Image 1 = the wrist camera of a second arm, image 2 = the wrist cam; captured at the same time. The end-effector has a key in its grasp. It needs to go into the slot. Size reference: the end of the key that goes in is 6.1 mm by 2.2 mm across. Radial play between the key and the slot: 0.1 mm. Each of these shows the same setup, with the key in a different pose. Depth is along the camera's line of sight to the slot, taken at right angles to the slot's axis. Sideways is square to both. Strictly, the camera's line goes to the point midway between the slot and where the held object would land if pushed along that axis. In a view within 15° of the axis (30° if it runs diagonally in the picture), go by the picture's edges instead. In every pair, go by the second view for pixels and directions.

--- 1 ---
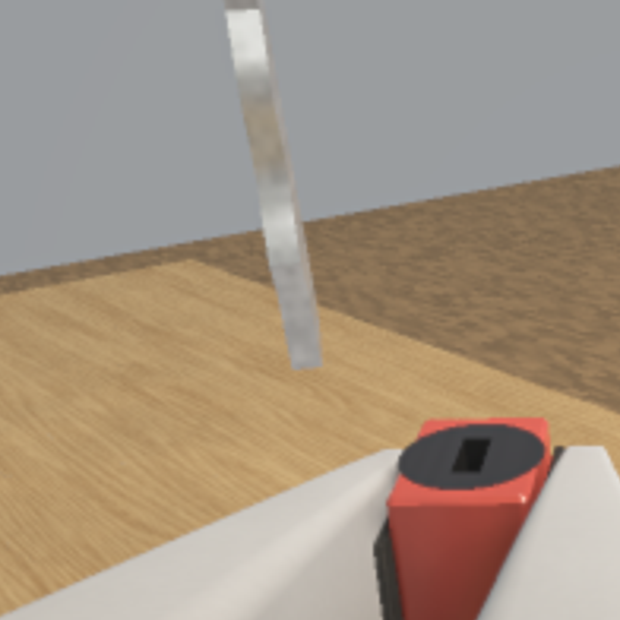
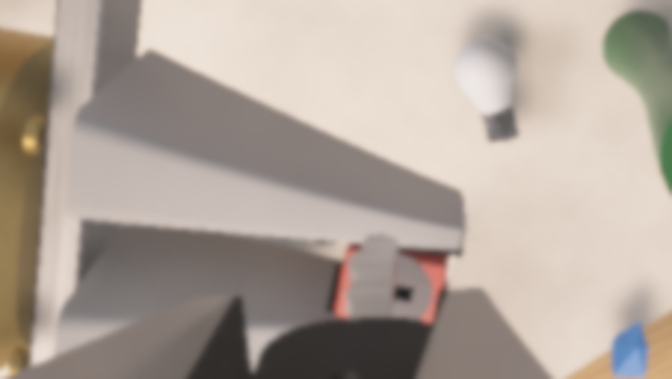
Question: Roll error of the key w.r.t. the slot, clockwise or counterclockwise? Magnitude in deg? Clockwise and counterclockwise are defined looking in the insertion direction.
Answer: Counterclockwise, 13°
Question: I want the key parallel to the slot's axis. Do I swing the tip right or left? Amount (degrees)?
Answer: Right, 2°
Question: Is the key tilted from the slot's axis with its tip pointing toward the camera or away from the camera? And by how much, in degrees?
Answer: Away, 2°
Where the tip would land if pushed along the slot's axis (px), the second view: [383, 216]

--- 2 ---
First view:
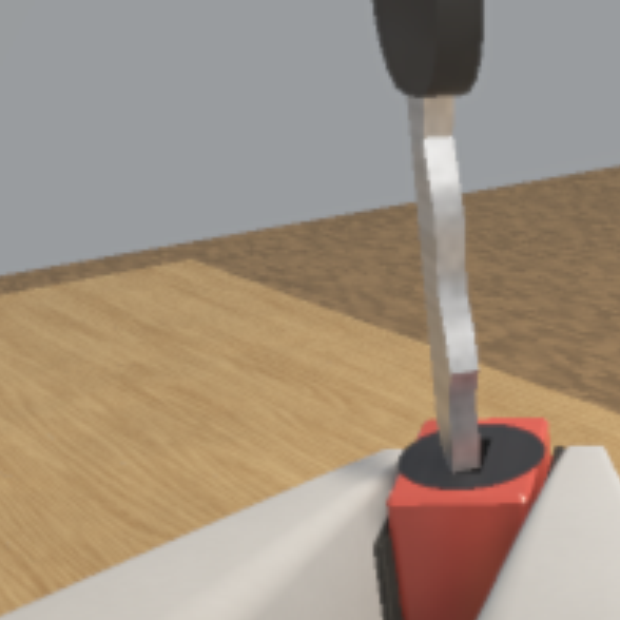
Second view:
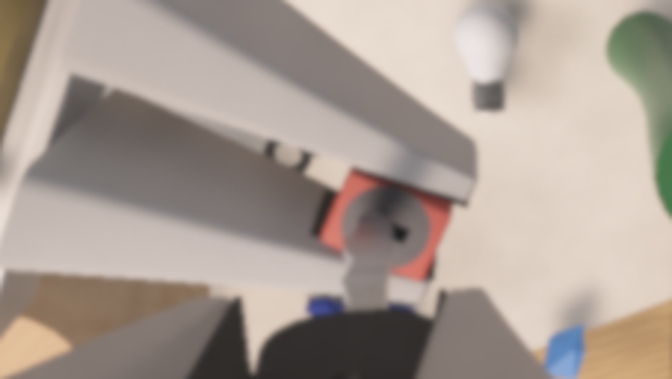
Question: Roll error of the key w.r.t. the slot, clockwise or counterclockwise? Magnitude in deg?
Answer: Counterclockwise, 26°
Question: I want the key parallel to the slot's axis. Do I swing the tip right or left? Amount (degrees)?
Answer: Right, 5°
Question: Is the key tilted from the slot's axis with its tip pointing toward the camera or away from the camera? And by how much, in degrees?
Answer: Toward, 1°
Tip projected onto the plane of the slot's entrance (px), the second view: [369, 219]

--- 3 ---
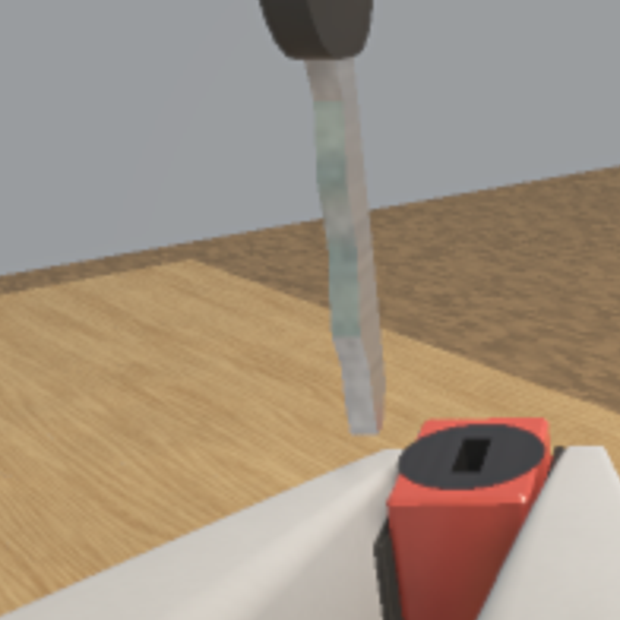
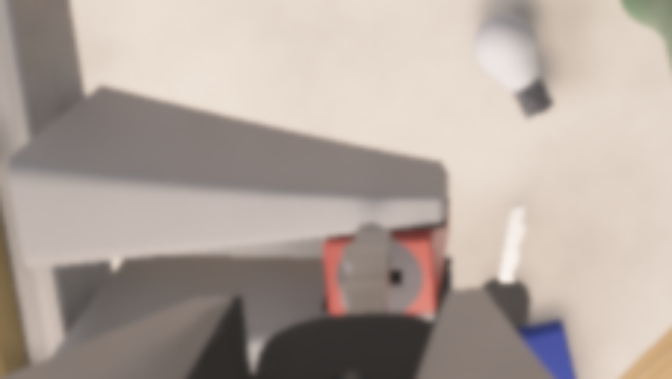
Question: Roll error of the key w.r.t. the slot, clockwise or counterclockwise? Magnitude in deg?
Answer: 0°
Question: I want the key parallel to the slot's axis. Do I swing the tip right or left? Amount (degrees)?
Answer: Right, 5°
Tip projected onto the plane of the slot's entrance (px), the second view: [371, 223]

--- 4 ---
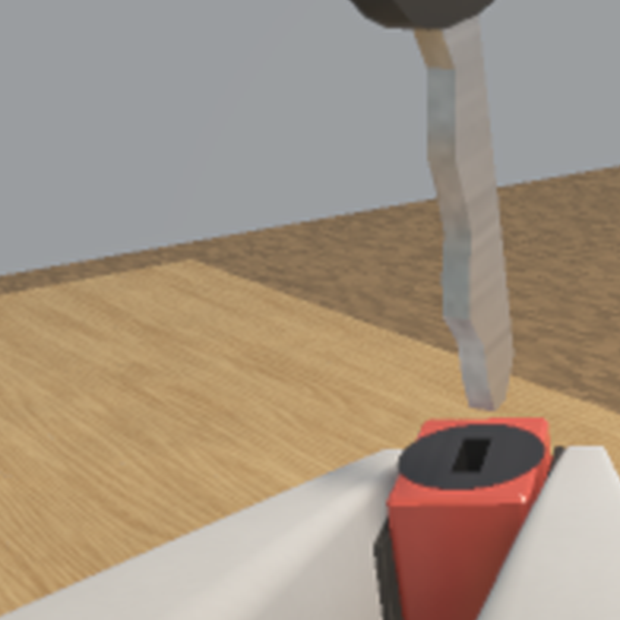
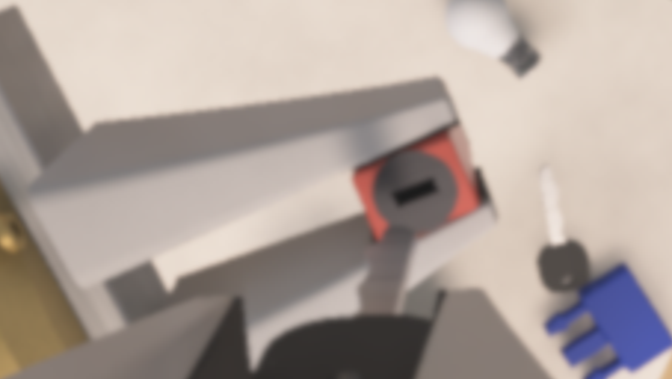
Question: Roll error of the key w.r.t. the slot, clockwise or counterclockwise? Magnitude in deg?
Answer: Clockwise, 18°
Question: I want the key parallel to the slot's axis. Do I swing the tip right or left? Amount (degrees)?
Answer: Left, 4°
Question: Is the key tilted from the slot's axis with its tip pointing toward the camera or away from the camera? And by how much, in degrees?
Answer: Toward, 2°
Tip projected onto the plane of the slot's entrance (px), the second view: [397, 217]
